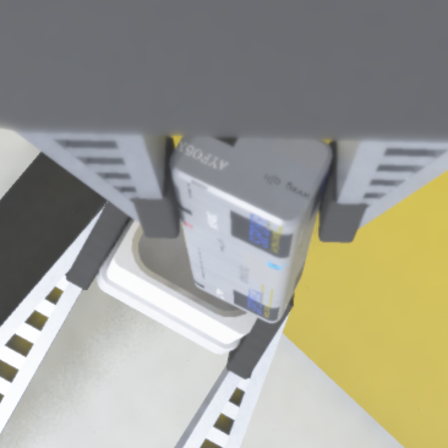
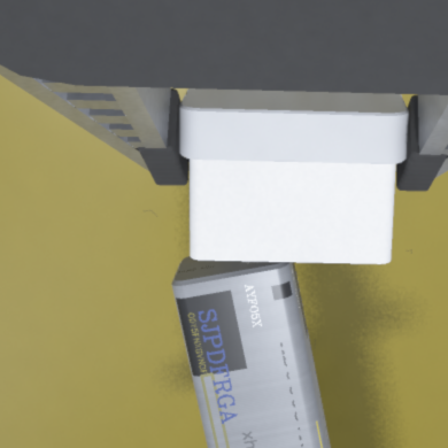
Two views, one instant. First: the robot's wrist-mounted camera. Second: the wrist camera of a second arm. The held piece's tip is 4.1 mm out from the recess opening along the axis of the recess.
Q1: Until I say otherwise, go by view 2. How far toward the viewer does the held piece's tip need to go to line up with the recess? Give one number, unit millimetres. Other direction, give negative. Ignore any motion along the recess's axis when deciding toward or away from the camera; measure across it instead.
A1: -2
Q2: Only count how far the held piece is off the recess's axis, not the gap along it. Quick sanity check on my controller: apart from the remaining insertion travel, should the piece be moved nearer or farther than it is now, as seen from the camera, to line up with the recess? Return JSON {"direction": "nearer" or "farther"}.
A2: {"direction": "farther"}
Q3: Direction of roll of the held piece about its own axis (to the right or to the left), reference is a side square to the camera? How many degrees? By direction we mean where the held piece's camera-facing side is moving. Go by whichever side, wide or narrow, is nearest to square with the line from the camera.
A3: left, 9°
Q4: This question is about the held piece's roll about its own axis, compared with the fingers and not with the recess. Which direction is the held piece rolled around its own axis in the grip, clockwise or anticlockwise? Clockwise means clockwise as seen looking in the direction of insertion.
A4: clockwise
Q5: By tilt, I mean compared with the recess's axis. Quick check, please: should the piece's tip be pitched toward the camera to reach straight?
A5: Yes
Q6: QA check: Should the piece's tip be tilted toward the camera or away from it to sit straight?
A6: The tip should be tilted 4° toward the camera.
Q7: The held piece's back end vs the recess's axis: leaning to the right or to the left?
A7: right
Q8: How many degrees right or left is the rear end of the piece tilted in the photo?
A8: 12° right.
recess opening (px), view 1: (208, 246)
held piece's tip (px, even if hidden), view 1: (248, 276)
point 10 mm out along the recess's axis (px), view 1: (217, 236)
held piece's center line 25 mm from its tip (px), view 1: (248, 245)
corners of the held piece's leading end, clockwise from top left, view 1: (221, 231), (301, 269), (275, 323), (194, 283)
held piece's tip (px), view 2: (232, 259)
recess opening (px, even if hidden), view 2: (291, 232)
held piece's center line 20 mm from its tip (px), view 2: (255, 372)
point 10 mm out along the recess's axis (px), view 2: (289, 288)
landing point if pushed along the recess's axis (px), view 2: (232, 236)
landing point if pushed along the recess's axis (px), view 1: (243, 279)
